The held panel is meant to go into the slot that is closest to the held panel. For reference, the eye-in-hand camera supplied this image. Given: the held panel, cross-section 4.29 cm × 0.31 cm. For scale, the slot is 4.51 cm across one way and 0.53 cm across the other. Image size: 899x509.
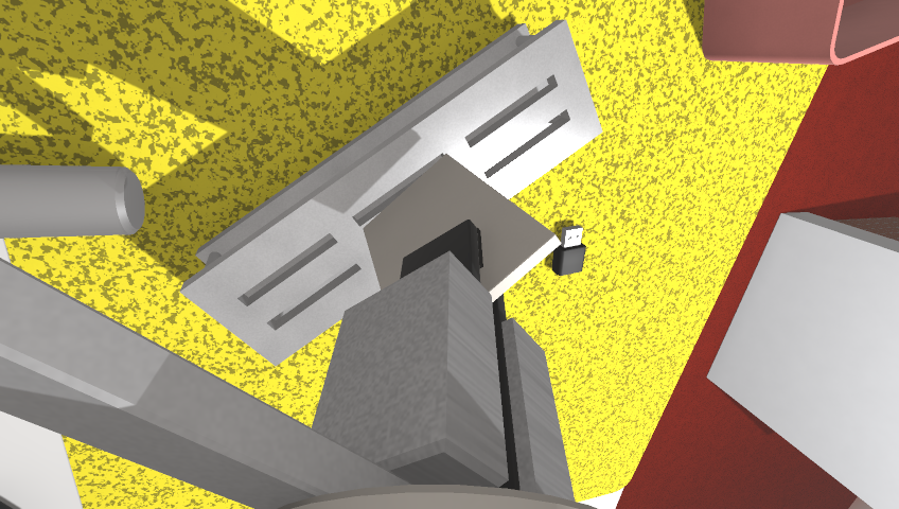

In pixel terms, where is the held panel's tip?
(406, 193)
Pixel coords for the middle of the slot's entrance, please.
(401, 189)
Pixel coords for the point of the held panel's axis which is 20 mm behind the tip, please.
(418, 210)
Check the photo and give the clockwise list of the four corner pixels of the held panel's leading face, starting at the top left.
(362, 228), (446, 153), (451, 159), (368, 233)
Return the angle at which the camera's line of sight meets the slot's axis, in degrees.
22°
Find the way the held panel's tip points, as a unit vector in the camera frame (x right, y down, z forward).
[-0.29, -0.42, 0.86]
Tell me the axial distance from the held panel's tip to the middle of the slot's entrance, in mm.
11.1 mm
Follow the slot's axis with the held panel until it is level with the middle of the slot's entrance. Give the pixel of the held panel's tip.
(399, 185)
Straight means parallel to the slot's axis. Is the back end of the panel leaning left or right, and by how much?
Left, 3°
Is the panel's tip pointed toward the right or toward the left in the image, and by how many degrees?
Toward the right, 3°
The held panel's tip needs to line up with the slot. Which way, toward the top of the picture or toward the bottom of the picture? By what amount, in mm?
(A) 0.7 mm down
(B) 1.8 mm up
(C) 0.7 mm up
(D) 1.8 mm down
D
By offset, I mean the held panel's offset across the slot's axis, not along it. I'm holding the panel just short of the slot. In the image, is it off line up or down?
up
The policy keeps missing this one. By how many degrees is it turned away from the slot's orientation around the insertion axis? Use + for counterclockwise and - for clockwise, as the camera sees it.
8°
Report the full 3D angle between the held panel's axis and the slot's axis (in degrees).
3°
